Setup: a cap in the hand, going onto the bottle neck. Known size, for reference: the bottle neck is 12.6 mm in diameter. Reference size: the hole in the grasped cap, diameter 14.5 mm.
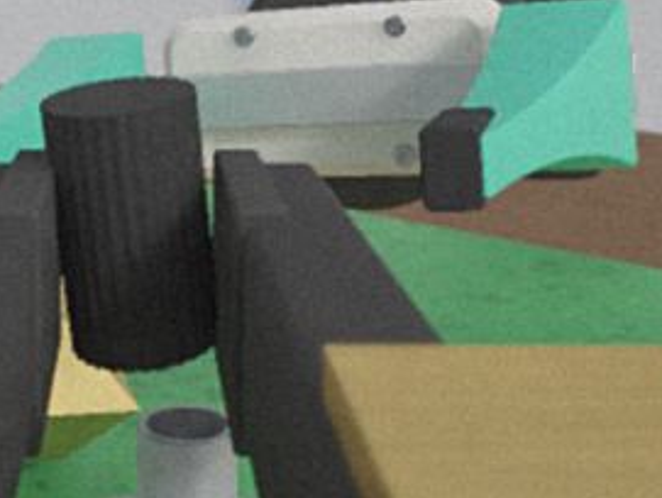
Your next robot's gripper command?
Tilt the cap's top 6° right and 6° away from the camera, pivoting on its lower end. Shift the cap 5 mm right. Then guide it straight on.

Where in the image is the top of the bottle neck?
[186, 423]

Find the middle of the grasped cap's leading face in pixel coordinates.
[146, 338]

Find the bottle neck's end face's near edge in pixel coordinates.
[187, 444]

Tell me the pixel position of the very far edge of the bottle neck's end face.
[186, 403]

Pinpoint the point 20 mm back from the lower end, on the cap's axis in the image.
[128, 185]

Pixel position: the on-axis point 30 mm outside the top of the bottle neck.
[187, 187]

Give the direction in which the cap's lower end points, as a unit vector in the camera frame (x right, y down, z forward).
[0.11, 0.97, 0.21]

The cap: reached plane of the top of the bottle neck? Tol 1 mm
No

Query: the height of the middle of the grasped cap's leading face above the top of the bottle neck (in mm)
11

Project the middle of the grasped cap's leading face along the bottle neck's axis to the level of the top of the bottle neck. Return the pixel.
[146, 423]
